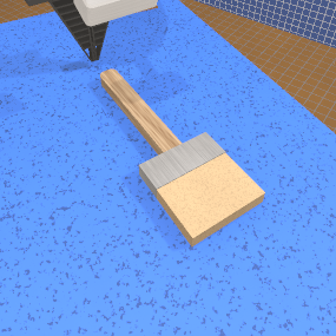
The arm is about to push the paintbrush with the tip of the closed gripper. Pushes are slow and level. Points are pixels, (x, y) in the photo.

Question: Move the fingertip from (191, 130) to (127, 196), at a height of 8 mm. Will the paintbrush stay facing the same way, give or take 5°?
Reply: No.
